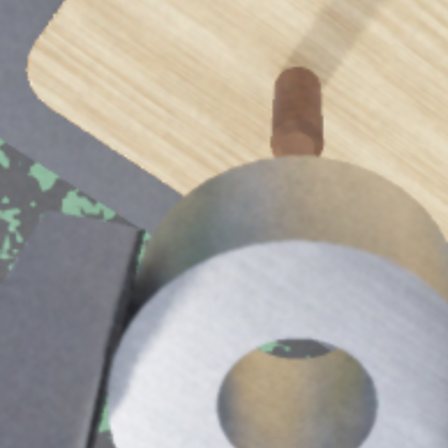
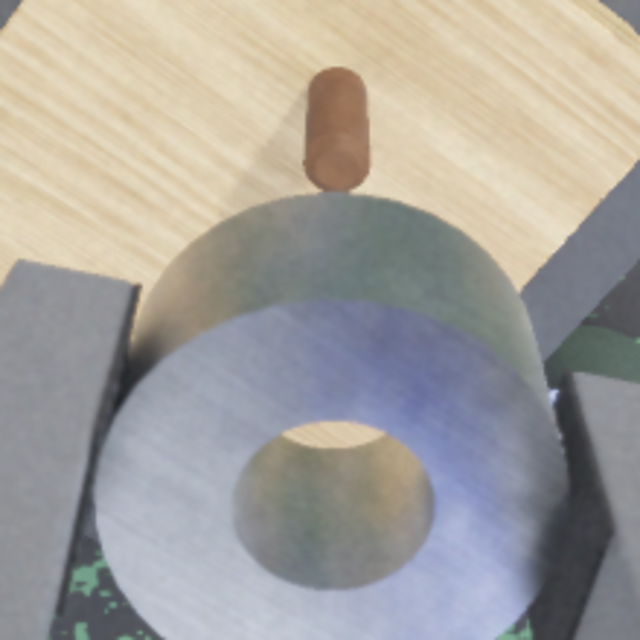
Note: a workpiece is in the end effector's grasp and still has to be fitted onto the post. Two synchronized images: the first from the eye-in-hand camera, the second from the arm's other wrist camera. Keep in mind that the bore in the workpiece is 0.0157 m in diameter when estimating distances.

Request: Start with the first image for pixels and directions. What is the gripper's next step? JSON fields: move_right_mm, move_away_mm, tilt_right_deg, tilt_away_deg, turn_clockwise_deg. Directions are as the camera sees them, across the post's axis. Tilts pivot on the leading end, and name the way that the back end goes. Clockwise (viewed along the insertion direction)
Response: {"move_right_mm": -0.2, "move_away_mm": 0.8, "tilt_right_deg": 0, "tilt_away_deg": 0, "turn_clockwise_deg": 0}
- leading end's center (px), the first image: (297, 300)
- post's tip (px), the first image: (297, 148)
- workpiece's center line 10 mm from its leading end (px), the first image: (297, 355)
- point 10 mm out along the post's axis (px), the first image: (297, 179)
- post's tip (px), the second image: (337, 168)
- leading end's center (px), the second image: (334, 374)
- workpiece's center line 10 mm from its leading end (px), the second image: (333, 443)
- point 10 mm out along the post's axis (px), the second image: (336, 206)
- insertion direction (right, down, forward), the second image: [-0.03, -0.33, 0.94]
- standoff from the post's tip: 41.4 mm
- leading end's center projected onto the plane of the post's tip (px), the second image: (335, 174)
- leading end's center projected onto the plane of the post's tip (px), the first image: (298, 143)
